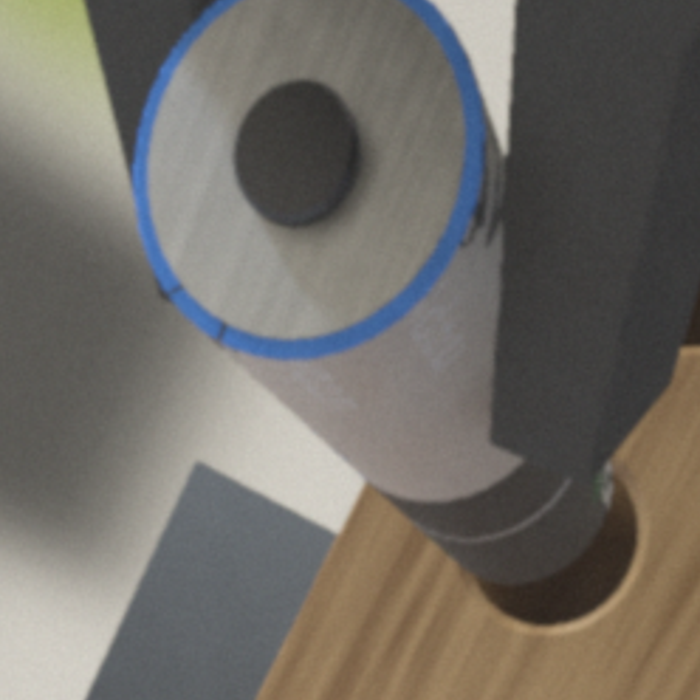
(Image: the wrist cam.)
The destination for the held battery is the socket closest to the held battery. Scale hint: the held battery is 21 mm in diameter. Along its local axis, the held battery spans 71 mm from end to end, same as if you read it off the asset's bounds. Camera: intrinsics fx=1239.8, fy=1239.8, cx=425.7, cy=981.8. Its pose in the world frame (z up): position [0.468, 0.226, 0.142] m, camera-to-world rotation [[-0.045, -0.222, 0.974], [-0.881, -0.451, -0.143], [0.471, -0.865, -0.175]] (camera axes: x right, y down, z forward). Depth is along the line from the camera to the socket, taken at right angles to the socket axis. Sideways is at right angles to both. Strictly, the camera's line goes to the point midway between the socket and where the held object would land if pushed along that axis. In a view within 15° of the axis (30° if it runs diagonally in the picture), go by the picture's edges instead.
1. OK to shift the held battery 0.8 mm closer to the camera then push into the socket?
No. Swing the held battery's rear end 3.9° farther from the camera, pivoting on its tip. Then make that move, and push it straight in.
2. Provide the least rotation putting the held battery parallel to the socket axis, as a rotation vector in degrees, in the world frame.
[1, 3, -3]
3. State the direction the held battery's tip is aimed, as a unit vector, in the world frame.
[0.95, -0.30, 0.05]
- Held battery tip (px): (517, 486)
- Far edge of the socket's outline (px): (508, 462)
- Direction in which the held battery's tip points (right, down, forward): [0.25, -0.12, 0.96]
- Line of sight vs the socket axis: 19.0°
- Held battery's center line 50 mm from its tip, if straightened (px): (386, 255)
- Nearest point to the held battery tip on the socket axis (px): (524, 490)
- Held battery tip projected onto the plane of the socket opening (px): (543, 532)
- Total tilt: 4.0°
